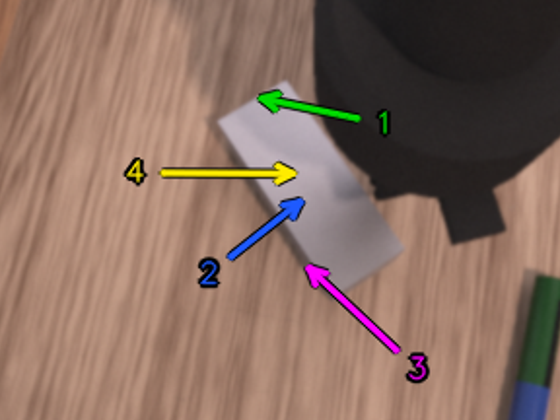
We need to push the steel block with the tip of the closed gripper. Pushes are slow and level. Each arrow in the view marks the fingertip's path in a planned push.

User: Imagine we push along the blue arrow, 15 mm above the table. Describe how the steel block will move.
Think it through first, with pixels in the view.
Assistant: The push goes from (230, 256) to (300, 201).
In the view, it goes mostly right.
The center of mass is at (309, 193).
The push's line passes through the center of mass.
Pushing right, through the center of mass, slides it with almost no turn.
Answer: It slides along with almost no turn.
